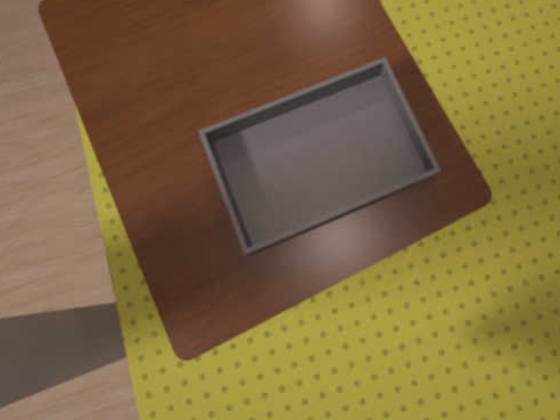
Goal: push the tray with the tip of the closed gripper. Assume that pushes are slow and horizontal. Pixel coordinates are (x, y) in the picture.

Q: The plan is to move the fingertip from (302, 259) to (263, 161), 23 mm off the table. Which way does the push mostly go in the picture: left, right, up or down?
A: up

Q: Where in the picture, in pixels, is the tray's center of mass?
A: (319, 156)

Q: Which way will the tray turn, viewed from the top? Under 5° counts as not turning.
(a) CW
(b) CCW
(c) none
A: a
